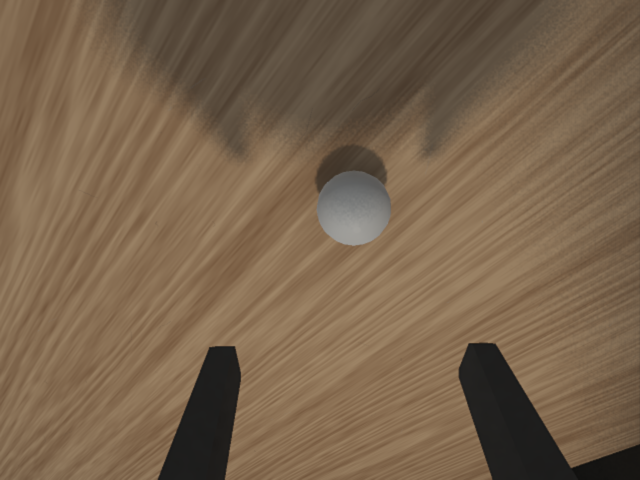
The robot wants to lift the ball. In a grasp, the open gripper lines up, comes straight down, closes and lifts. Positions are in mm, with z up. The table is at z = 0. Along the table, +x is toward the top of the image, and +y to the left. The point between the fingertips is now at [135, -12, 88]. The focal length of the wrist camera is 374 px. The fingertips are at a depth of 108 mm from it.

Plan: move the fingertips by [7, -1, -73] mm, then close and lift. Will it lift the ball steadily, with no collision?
Yes.

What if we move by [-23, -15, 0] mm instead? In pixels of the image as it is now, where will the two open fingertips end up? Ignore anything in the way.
[295, 401] and [493, 398]

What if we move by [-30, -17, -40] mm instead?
[303, 319] and [457, 317]

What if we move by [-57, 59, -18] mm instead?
[120, 406] and [276, 404]

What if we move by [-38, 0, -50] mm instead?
[266, 314] and [409, 313]
